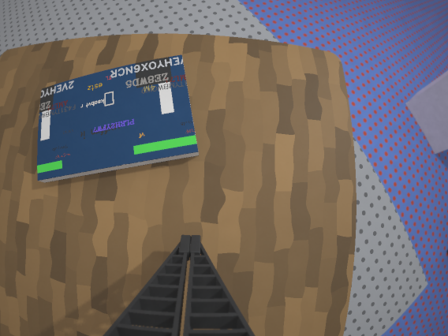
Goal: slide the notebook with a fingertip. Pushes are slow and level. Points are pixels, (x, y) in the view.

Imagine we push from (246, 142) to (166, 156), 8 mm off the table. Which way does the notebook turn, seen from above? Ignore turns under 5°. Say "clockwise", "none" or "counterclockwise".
clockwise
